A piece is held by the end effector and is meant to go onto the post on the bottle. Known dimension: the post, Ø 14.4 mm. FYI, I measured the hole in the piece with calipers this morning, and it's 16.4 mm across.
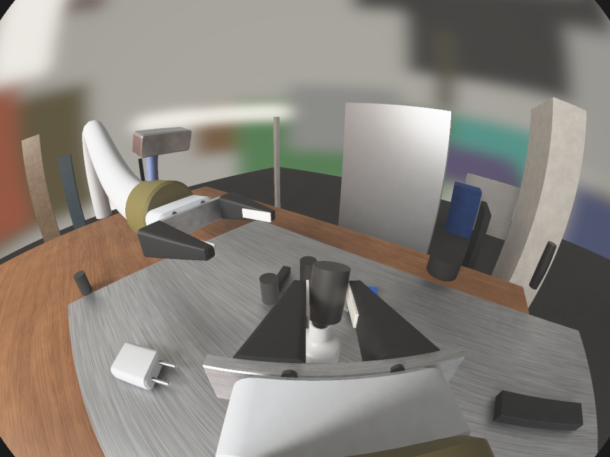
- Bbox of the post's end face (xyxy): [309, 313, 332, 330]
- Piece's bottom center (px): (323, 316)
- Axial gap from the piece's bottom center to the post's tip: 13.7 mm
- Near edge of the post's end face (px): (320, 330)
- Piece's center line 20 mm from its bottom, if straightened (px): (326, 290)
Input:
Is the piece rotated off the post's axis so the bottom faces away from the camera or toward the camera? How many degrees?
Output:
19° toward
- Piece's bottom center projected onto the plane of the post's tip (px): (322, 331)
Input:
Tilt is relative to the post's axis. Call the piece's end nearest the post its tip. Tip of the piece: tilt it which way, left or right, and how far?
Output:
4° to the right
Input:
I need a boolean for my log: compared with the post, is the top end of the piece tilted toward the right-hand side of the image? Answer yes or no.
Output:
yes
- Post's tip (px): (321, 321)
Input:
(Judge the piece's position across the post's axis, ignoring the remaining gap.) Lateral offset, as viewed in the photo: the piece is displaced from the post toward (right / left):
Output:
Right
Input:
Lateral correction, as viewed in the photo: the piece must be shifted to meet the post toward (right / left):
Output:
Left
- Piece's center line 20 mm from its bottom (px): (329, 284)
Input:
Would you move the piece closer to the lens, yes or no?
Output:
No
